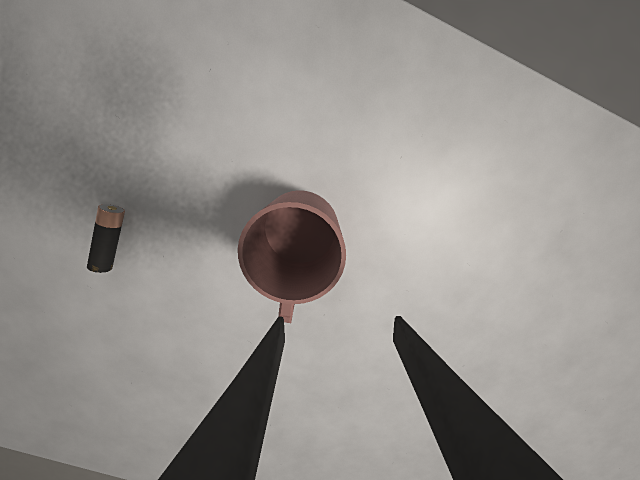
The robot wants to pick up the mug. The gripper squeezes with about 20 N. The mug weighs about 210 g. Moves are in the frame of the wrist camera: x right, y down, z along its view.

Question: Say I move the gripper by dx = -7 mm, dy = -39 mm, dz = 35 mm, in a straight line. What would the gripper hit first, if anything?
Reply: Nothing
